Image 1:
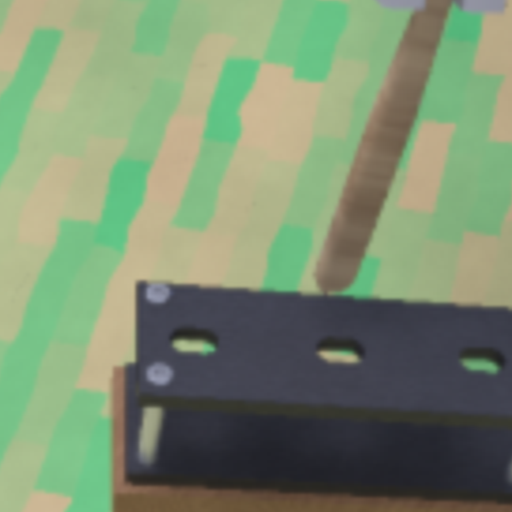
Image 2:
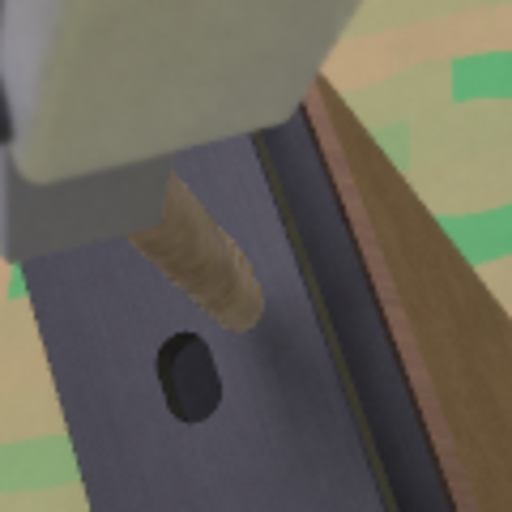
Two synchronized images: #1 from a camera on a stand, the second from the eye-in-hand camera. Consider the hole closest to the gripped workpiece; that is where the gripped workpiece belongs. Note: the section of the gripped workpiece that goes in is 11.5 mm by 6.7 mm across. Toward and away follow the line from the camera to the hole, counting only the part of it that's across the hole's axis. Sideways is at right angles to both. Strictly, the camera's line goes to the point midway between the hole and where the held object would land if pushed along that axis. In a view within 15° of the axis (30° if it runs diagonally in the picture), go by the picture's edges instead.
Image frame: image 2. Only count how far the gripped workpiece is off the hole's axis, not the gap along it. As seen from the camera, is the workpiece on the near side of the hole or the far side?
near
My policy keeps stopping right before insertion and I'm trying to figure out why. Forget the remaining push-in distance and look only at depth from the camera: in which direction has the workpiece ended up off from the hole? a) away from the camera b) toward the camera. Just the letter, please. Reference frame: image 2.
b
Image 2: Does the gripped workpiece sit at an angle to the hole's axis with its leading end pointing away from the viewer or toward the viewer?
away
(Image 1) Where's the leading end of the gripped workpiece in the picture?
(329, 288)
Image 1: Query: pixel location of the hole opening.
(340, 349)
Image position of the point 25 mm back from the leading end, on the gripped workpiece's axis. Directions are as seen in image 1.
(357, 214)
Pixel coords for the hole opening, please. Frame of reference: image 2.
(188, 377)
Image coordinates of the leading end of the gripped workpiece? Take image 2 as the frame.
(236, 295)
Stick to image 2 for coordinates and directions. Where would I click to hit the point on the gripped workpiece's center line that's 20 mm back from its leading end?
(204, 261)
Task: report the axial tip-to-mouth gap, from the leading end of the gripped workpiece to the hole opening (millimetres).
9.5
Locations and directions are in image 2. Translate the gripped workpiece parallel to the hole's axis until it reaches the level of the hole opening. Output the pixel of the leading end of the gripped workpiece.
(264, 312)
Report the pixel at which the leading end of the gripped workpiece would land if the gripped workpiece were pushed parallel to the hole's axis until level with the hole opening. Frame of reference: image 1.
(323, 311)
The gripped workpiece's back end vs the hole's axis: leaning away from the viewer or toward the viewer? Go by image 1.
away
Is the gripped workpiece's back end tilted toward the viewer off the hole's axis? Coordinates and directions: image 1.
no
